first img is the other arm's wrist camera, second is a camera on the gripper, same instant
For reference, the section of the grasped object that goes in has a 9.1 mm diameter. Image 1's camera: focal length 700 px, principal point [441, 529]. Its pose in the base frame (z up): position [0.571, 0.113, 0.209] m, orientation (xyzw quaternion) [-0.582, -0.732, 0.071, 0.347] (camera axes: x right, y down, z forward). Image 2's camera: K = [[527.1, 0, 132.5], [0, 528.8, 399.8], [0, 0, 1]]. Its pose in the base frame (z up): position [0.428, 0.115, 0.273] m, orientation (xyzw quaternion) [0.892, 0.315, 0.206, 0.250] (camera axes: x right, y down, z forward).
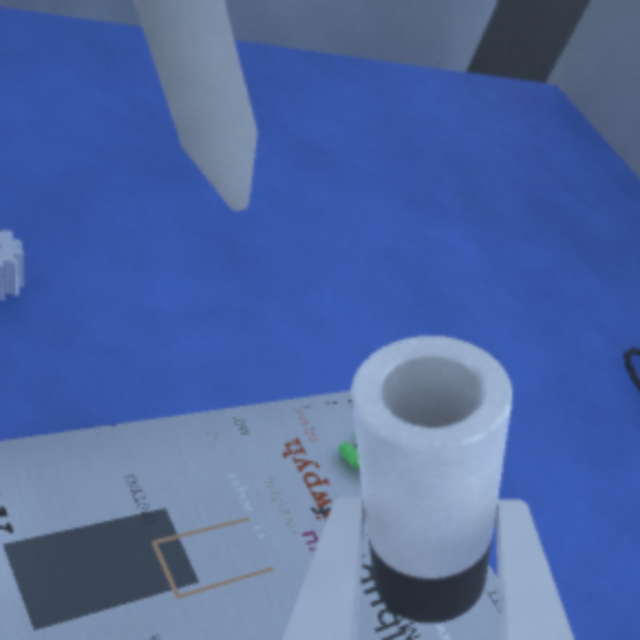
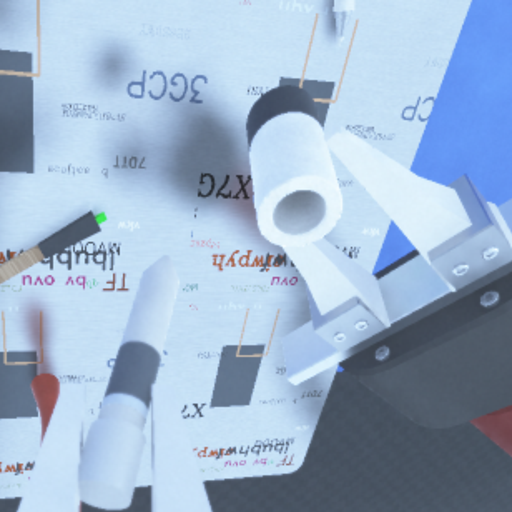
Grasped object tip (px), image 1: [239, 206]
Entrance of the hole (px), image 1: [431, 387]
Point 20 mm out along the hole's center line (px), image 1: [433, 243]
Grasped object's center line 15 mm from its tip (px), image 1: [200, 73]
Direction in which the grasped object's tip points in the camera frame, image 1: [0.08, 0.66, 0.74]
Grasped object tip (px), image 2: [166, 258]
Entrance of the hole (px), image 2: [299, 214]
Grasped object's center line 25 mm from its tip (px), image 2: [146, 332]
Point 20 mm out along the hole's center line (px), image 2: [310, 269]
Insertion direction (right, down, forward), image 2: [0.06, -0.81, 0.58]
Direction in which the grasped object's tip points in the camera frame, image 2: [0.22, -0.80, 0.57]
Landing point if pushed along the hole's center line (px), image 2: [167, 230]
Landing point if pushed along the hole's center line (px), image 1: [256, 280]
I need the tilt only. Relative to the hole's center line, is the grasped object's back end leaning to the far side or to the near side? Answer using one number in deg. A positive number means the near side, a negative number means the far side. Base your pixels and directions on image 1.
-8
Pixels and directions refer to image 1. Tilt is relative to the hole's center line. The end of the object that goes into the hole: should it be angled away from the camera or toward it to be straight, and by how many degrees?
Away from the camera, 8°
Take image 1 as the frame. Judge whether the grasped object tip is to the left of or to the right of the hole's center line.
Left
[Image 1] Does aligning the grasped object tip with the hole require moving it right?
Yes
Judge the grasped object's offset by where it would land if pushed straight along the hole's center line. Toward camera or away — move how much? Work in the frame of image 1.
25.0 mm toward the camera.
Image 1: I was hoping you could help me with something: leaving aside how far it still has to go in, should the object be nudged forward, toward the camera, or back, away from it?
forward
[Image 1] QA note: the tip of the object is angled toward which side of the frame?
Right
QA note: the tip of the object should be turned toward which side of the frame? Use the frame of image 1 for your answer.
Left
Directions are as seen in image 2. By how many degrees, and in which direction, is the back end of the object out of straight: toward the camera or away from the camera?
2°, toward the camera
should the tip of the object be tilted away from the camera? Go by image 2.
no
